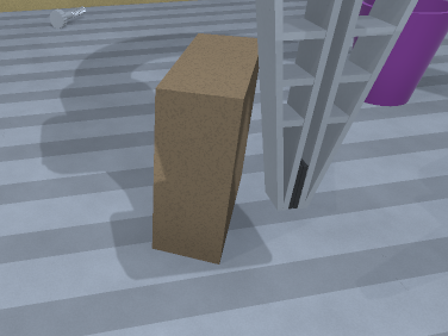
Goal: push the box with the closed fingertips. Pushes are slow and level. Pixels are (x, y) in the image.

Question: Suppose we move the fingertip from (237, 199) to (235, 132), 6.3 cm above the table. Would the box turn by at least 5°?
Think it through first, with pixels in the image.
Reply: In the image, it goes mostly up.
The center of mass is at (208, 142). Projected to the push's height, it's at (211, 109).
The push's line passes right of the center of mass.
Pushing up, right of the center of mass, turns it counterclockwise.
Answer: Yes
